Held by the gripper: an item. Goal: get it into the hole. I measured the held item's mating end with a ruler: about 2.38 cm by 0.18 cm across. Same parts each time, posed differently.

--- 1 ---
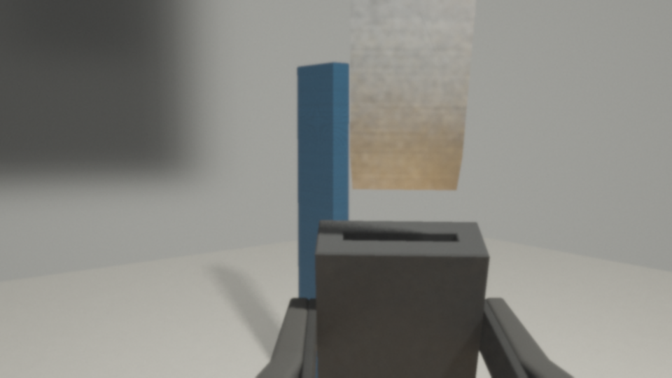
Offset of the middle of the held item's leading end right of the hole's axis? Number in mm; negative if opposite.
0.5
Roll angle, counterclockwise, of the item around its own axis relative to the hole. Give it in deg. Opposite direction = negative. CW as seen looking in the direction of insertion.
0
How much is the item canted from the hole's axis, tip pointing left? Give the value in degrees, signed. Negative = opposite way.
0

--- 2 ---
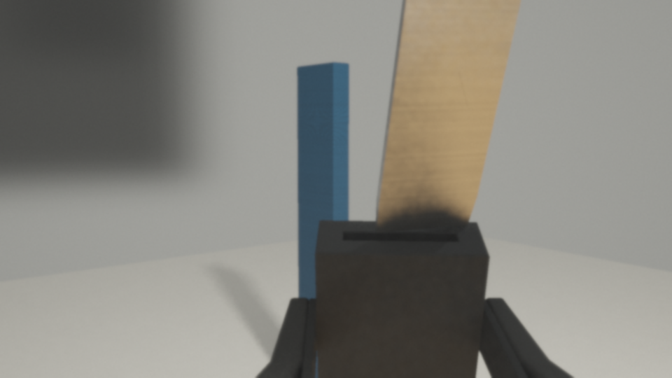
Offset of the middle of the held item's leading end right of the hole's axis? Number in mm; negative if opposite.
5.0
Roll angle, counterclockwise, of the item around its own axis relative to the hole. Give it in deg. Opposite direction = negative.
18
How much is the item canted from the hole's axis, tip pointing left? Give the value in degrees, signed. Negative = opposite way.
6

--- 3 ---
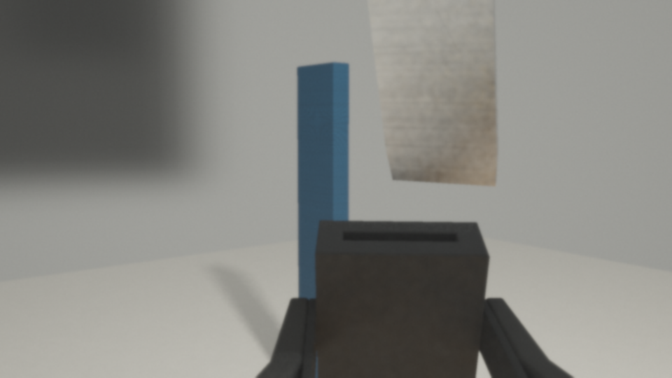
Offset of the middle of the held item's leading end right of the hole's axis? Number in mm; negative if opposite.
8.7
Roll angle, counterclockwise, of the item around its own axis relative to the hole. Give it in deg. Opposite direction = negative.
-21
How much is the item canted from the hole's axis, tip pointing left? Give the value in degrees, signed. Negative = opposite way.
-8

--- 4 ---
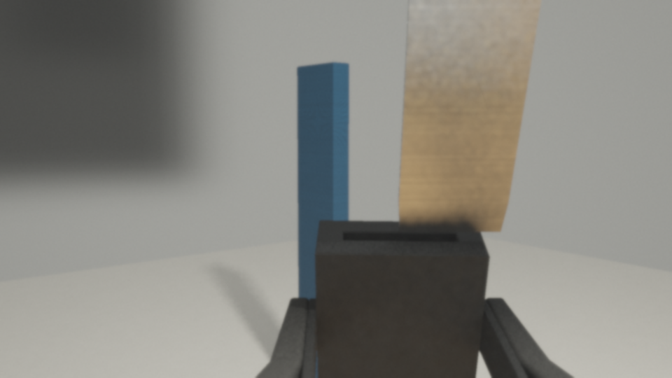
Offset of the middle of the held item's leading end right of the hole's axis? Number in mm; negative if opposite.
11.1
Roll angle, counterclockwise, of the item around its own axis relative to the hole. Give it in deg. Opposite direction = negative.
2
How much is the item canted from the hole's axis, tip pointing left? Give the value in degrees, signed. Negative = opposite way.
1

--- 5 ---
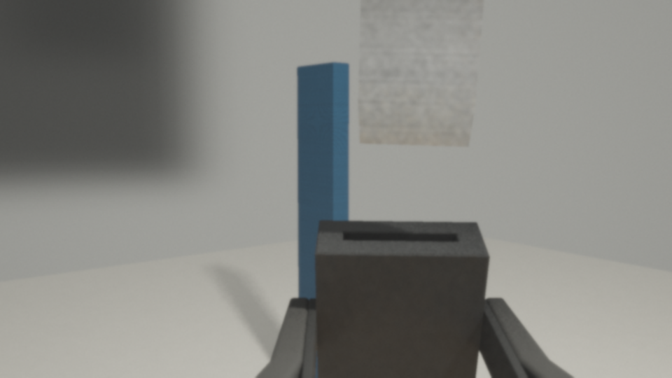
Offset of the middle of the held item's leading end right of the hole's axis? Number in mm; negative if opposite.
2.1
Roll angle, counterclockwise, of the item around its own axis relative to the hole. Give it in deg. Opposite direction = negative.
-2
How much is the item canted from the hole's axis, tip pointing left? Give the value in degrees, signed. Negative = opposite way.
0

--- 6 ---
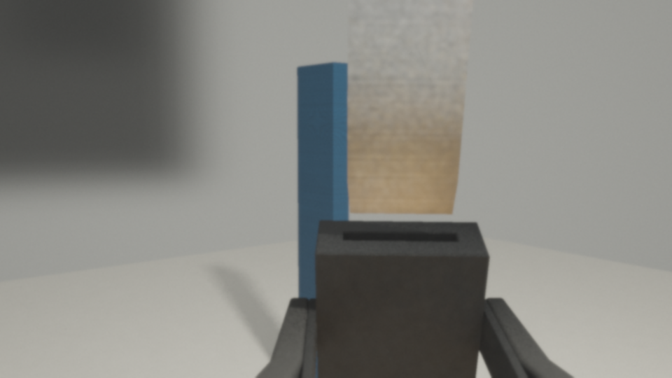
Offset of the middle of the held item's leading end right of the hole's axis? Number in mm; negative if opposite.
0.0
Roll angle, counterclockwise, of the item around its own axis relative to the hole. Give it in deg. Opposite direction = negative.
0
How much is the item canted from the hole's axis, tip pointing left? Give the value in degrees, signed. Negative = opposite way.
0
